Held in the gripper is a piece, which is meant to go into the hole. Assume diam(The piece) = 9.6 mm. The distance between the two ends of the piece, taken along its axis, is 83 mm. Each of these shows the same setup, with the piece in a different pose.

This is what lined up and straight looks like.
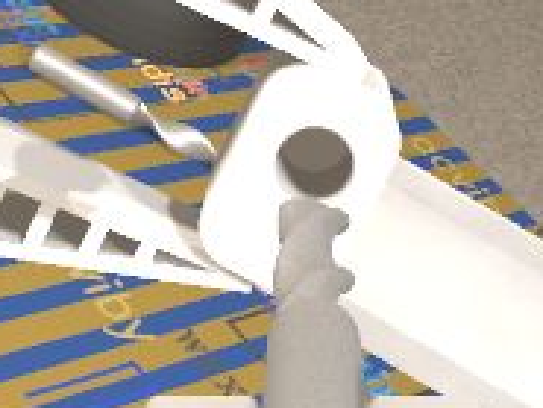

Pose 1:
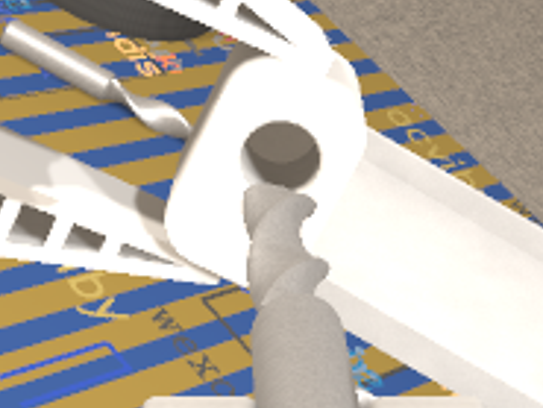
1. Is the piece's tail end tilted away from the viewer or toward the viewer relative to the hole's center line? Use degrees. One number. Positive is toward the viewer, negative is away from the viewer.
-0.2
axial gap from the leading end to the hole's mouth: 25.3 mm
